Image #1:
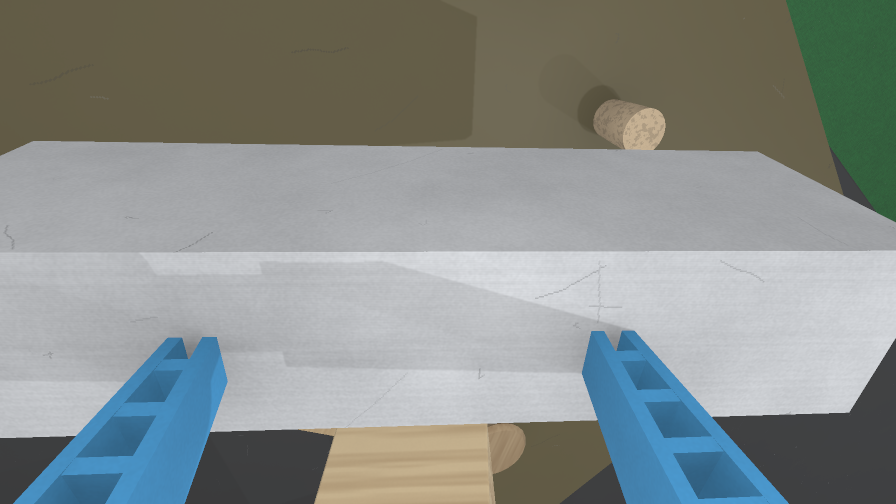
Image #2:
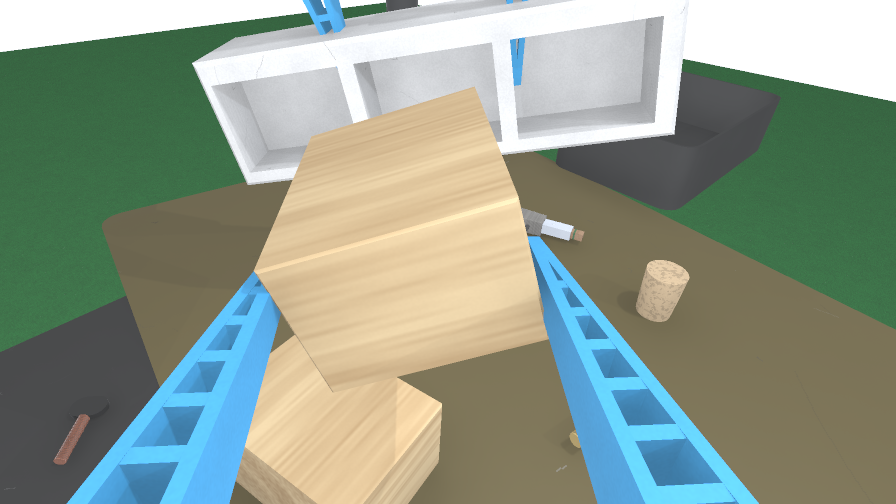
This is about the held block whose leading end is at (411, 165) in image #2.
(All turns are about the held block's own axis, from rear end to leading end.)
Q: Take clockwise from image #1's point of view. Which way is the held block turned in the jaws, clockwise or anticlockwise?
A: Clockwise
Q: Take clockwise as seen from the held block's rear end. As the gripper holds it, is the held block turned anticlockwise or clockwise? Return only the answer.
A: Anticlockwise
